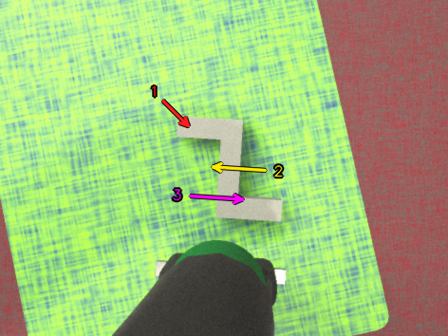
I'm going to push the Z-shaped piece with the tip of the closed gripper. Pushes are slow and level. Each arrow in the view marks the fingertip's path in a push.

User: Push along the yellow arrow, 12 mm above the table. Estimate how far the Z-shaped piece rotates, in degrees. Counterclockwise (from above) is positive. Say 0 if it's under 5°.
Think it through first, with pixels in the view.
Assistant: The push goes from [265, 170] to [213, 166].
In the view, it goes mostly left.
The center of mass is at [229, 167].
The push's line passes through the center of mass.
Pushing left, through the center of mass, slides it with almost no turn.
Answer: 0
